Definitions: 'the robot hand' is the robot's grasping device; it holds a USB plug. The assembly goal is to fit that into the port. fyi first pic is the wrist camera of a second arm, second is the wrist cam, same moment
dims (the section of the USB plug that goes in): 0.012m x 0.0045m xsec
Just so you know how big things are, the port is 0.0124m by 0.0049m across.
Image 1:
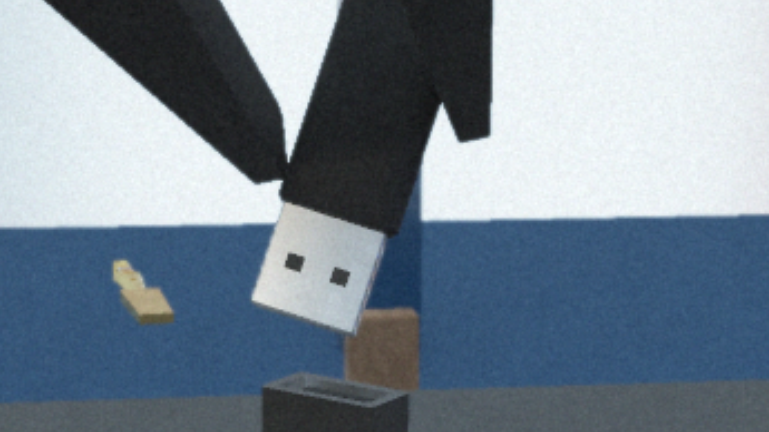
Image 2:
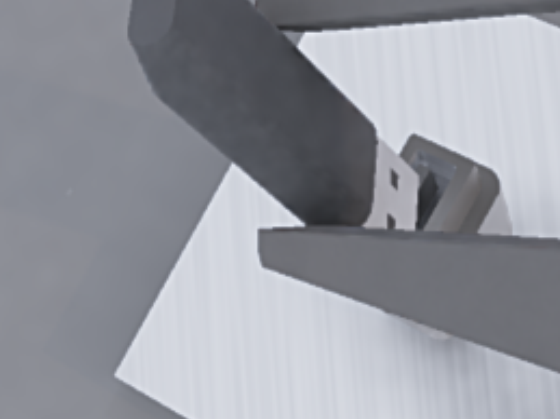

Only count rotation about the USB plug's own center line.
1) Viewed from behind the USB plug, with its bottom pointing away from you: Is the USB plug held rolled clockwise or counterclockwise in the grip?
counterclockwise

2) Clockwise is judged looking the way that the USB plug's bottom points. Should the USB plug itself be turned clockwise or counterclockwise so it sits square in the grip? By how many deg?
10° clockwise

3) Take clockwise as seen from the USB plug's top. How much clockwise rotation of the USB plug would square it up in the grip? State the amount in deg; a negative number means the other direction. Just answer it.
10

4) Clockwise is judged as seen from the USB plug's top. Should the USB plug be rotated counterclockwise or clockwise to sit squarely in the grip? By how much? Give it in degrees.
10° clockwise
